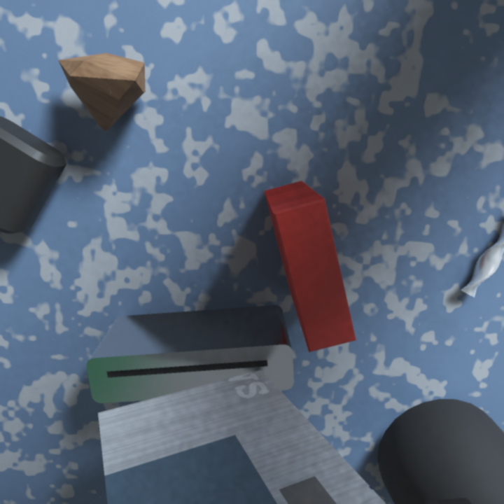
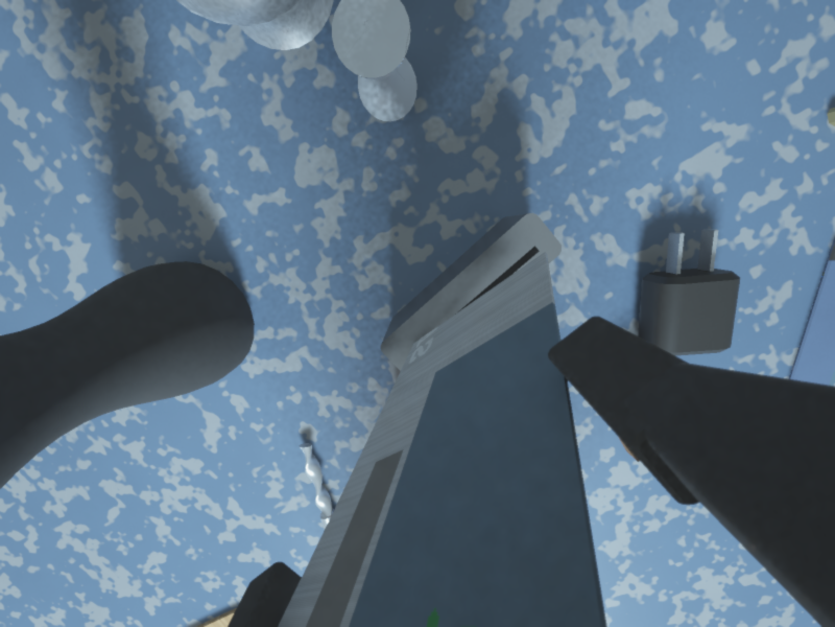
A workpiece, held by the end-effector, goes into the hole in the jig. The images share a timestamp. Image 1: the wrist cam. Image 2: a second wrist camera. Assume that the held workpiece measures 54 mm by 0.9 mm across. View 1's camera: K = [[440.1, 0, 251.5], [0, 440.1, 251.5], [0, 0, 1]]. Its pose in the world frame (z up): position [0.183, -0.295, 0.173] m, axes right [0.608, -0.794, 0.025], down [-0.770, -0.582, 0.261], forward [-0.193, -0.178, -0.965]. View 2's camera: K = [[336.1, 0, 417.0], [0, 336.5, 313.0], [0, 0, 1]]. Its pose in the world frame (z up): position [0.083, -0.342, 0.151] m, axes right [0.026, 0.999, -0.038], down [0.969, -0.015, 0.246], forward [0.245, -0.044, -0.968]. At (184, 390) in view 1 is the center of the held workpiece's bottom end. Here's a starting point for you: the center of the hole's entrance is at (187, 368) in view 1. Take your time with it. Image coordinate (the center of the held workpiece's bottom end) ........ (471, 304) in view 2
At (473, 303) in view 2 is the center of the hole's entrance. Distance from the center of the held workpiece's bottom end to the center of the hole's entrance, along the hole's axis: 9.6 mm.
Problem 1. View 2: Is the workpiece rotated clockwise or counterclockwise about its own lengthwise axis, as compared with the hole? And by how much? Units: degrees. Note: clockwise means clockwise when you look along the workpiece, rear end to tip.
0.0°
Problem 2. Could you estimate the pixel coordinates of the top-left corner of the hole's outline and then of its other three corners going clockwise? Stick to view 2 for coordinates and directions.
(412, 350), (535, 245), (539, 251), (417, 355)
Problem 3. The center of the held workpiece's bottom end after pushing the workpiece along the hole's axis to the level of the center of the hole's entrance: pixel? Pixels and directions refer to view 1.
(188, 375)
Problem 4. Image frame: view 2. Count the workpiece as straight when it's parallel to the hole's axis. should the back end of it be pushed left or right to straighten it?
right
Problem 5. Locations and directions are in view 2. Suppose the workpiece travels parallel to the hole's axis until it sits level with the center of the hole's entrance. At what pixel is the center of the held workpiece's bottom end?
(468, 298)
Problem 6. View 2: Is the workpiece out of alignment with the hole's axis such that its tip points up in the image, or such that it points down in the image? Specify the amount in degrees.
15.9° up
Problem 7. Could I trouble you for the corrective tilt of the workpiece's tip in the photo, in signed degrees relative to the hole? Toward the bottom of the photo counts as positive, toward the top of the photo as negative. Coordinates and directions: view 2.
+15.9°
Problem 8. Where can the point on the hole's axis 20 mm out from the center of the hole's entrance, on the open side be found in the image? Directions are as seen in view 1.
(179, 403)
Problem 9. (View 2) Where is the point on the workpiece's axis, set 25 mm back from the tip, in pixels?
(459, 349)
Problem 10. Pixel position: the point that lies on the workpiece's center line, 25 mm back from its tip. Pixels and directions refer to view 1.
(206, 433)
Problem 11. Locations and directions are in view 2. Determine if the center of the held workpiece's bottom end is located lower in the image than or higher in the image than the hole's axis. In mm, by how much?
1.8 mm higher
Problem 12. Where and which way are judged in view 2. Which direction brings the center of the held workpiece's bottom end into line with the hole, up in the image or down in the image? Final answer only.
Down
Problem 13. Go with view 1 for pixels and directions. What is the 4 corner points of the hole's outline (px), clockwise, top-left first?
(106, 371), (267, 359), (267, 366), (107, 377)
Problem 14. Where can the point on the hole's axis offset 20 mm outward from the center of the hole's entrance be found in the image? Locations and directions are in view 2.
(481, 318)
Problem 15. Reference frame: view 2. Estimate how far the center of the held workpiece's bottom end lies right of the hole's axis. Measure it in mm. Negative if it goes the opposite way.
-1.7
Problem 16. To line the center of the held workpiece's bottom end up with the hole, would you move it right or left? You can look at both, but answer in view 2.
Right
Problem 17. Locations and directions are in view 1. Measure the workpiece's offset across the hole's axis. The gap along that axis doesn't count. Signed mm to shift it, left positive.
0.7 mm
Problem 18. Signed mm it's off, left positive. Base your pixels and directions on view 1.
-0.7 mm
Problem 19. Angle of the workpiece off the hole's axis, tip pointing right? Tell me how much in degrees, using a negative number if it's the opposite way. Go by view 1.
-18.9
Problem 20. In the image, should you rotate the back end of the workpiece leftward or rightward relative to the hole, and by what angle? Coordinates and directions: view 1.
Leftward, 18.9°
